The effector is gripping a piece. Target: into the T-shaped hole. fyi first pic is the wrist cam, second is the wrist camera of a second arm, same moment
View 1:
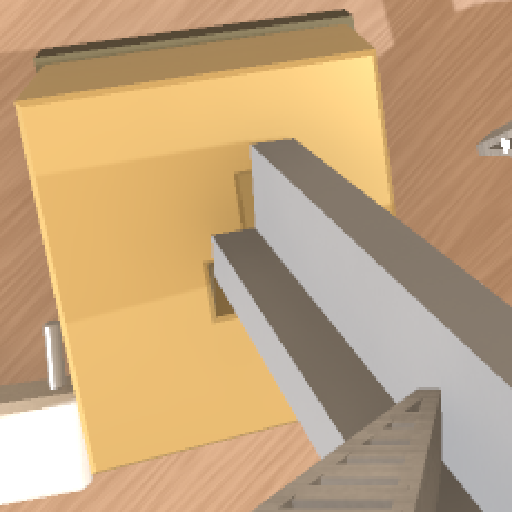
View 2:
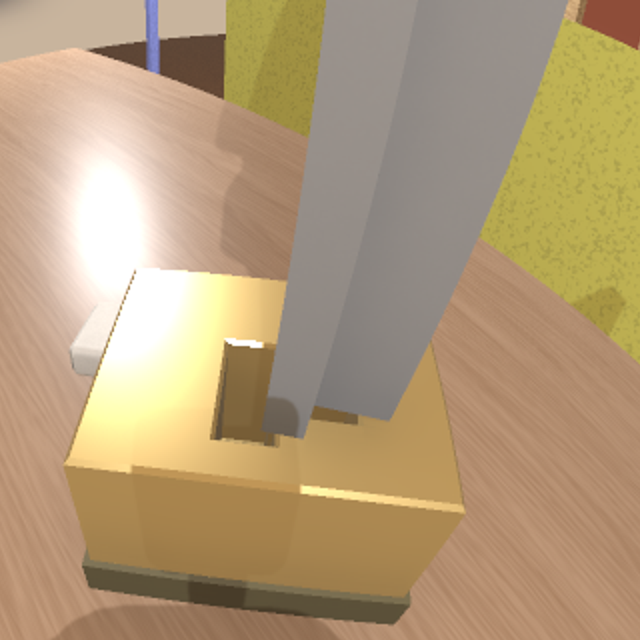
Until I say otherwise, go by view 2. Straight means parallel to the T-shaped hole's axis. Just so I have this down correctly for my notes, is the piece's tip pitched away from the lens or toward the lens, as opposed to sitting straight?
Away
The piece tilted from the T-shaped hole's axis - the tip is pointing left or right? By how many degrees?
Left, 1.9°
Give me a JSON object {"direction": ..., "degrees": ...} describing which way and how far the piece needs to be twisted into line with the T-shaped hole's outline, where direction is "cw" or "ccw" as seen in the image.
{"direction": "ccw", "degrees": 4.9}
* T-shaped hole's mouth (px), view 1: (279, 238)
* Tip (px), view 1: (275, 203)
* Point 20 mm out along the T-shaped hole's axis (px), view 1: (287, 270)
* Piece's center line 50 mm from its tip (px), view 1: (345, 277)
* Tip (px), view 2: (331, 391)
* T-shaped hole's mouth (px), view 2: (290, 392)
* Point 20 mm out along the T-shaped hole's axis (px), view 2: (303, 327)
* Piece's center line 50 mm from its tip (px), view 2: (384, 222)
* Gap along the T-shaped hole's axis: 2 mm
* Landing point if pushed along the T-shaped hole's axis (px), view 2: (329, 398)
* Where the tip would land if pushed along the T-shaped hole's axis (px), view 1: (274, 199)
